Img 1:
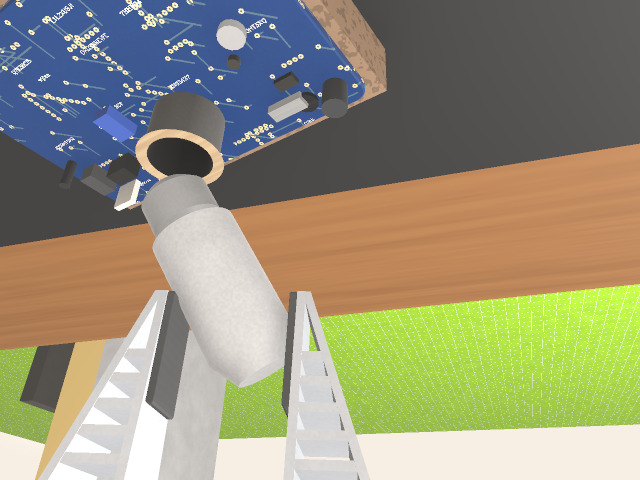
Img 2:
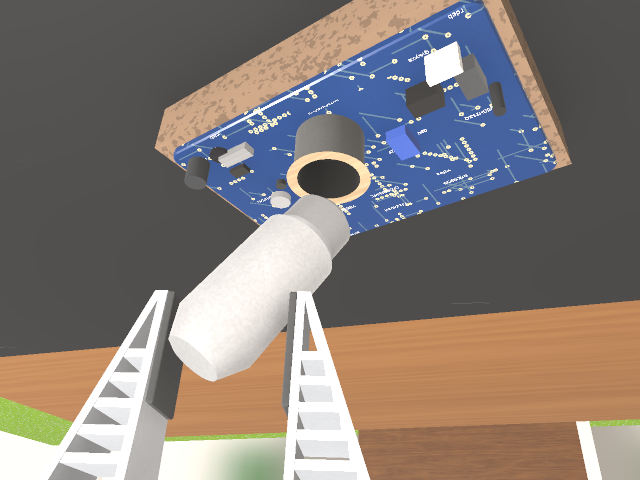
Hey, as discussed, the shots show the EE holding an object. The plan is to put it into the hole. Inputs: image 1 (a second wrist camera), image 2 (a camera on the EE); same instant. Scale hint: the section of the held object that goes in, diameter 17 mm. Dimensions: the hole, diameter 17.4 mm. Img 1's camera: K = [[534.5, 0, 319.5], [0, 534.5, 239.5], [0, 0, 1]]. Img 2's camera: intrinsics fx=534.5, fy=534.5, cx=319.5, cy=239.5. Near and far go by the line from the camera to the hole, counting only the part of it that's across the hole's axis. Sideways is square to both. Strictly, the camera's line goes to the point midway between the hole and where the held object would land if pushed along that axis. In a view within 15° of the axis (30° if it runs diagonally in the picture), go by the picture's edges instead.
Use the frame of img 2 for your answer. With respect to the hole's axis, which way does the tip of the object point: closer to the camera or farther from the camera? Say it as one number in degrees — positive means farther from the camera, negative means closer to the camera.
10
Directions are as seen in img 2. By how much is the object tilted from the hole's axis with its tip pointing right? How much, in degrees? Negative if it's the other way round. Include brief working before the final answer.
Tip at [328, 215]
50 mm back along its center line: [199, 351]
If it were straight, that would be at [321, 405]
The difference has a component of 122.8 px left
At about 4.63 px/mm, that's 122.8 / 4.63 = 26.5 mm
Its tail end leans asin(26.5 / 50) = 32° that way, so its tip points right
Answer: 32
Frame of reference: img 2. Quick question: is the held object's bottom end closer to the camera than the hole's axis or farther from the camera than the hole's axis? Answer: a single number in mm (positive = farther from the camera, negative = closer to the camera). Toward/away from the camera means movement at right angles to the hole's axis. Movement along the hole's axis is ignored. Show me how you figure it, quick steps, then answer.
Img 2: tip at [328, 215], hole at [328, 179]
Img 1: tip at [170, 189], hole at [180, 159]
Let g be the gap along the axis, d the offset away from img 2's camera, and s the offset to the right in img 2
s ≈ 0.2 mm
In img 2 it looks 9.5 mm out along the axis: 0.78 g + 0.62 d = 9.5
In img 1 it looks 7.8 mm out along the axis: 0.79 g - 0.58 d + 0.21 s = 7.8
Solving: g = 11.0 mm, d = 1.5 mm
Answer: 1.5
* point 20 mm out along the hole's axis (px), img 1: [165, 222]
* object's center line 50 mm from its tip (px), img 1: [261, 363]
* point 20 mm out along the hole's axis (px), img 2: [326, 241]
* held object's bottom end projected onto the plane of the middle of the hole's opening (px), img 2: [329, 183]
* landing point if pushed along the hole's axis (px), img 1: [178, 156]
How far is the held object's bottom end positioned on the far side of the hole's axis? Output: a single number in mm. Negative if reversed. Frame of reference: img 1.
-1.3
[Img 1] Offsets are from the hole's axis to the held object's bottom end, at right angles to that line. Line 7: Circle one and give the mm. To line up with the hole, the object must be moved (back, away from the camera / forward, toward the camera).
Back, away from the camera, 1.3 mm
